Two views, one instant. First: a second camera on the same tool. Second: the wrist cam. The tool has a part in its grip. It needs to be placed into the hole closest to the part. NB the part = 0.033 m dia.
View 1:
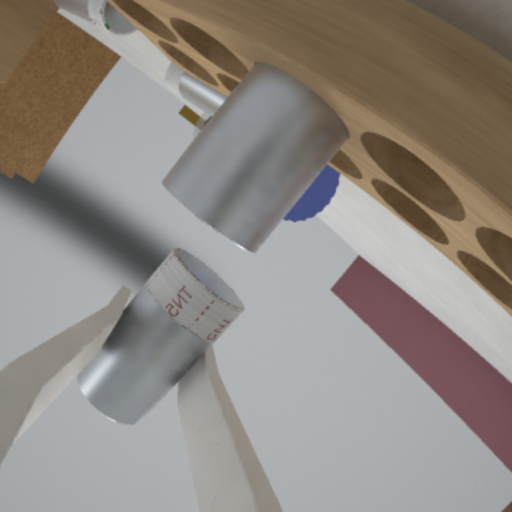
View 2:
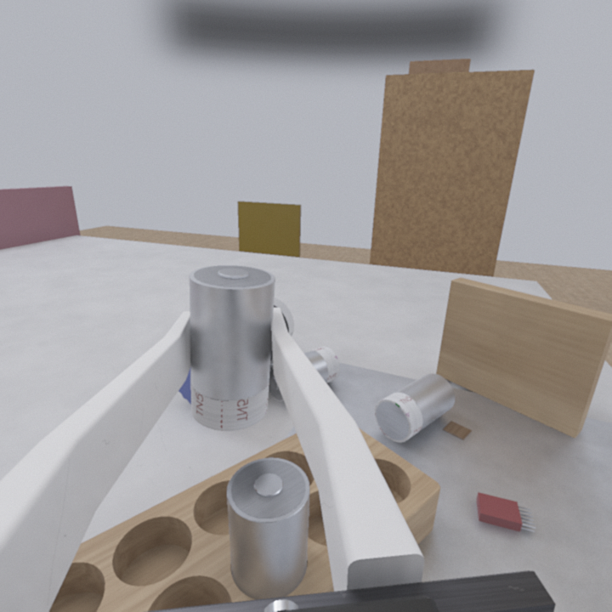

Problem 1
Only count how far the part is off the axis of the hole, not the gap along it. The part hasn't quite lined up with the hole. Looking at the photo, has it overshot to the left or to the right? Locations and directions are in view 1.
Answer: It has overshot to the left.
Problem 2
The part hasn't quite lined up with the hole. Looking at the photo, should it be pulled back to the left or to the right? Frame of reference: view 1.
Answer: It should be pulled back to the right.
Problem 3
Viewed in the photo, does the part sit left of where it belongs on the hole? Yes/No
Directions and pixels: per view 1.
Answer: Yes
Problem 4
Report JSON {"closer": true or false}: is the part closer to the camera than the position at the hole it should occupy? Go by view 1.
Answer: {"closer": true}
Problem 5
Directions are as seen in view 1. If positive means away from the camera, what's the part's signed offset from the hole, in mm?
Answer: -5.0 mm
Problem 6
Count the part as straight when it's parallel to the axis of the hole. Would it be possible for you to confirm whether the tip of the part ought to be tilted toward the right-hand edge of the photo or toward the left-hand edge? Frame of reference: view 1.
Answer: It ought to be tilted toward the left-hand edge.
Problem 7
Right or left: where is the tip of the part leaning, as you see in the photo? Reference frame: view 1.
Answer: right
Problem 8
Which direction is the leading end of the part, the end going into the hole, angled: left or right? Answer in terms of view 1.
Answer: right
